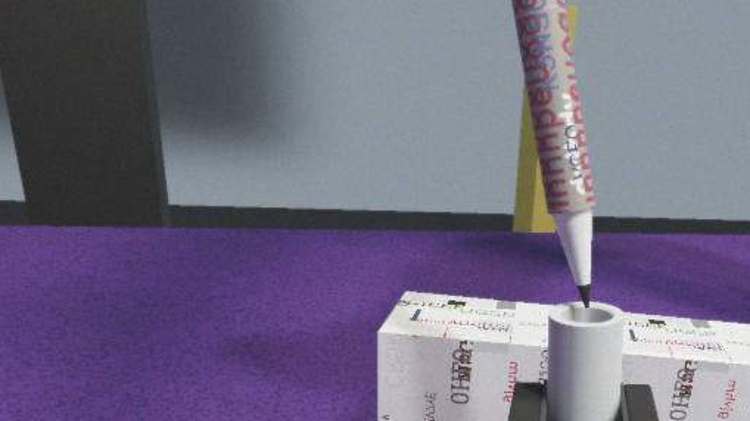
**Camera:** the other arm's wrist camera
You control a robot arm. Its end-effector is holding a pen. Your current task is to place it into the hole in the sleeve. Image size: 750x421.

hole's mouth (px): [586, 313]
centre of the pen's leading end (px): [587, 307]
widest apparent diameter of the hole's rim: 52 px
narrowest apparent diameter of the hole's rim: 17 px
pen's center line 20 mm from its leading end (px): [567, 186]

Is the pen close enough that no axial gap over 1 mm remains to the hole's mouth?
yes
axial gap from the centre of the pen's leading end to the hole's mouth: 0.2 mm
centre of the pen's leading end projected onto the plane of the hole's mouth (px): [587, 308]

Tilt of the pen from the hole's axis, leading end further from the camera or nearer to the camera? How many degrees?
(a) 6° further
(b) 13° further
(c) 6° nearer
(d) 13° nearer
c

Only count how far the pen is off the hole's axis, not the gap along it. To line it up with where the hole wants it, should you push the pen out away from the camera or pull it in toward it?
Pull in

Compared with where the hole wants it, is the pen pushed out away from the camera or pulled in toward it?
Pushed out

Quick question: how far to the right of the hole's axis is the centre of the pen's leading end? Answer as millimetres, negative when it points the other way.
0.0

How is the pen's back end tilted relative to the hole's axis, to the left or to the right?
left
